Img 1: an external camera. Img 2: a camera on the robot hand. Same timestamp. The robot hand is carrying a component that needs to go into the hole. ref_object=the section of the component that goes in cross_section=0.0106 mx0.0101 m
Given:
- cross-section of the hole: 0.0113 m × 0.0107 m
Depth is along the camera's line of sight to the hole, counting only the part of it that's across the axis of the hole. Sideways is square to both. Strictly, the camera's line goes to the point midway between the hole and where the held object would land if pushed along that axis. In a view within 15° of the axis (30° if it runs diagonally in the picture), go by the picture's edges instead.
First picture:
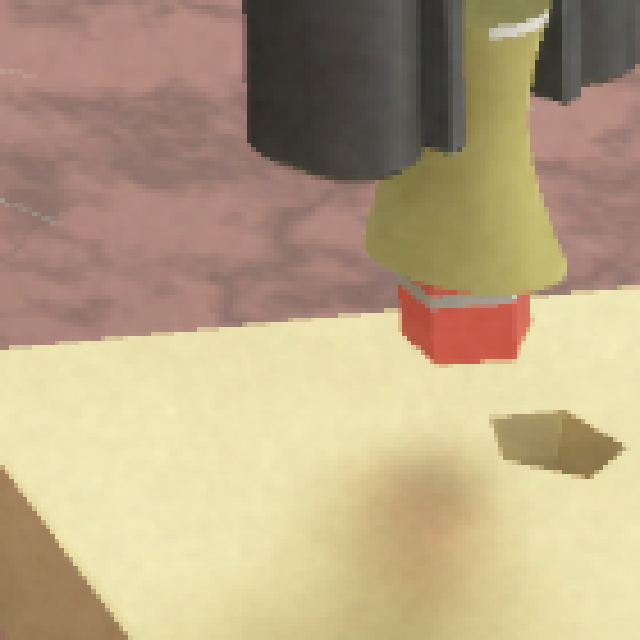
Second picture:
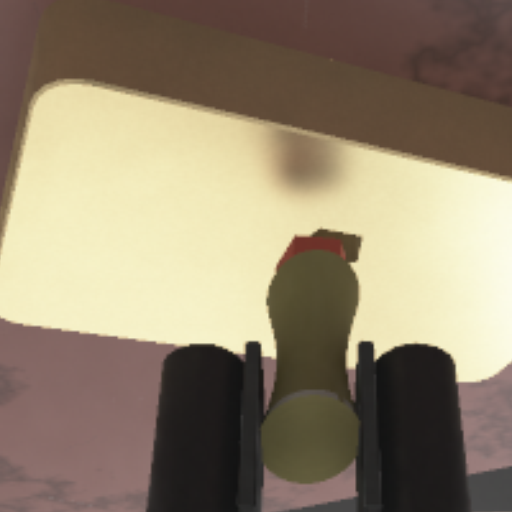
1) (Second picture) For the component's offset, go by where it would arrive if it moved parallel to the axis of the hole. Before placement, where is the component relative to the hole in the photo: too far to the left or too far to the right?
It's too far to the left.
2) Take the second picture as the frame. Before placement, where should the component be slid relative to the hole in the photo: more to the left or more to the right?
It should be slid more to the right.
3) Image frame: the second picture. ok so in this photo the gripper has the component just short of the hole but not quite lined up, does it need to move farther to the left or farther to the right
farther to the right
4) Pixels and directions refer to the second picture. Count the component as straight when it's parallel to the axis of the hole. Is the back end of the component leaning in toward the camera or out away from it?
toward
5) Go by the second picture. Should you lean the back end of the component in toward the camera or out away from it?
away
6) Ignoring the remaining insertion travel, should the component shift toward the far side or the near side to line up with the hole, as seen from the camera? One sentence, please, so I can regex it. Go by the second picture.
It should shift toward the far side.
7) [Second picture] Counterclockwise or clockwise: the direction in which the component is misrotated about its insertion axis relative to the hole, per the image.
counterclockwise
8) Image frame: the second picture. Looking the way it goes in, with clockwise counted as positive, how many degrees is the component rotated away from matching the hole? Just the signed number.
-15.3
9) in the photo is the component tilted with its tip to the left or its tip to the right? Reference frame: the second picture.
right
